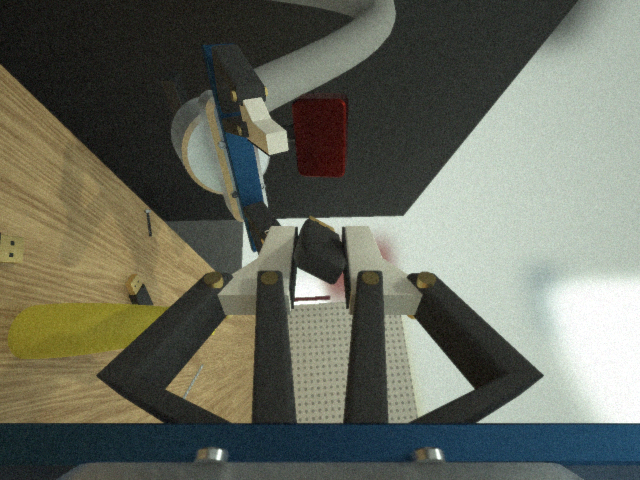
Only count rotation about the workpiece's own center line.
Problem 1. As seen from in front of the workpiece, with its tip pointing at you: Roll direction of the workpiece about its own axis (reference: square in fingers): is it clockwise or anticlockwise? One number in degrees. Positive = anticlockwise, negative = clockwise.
29

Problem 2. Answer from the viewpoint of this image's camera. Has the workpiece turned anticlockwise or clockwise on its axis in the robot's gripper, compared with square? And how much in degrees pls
29° clockwise

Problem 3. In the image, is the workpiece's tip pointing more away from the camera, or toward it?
away
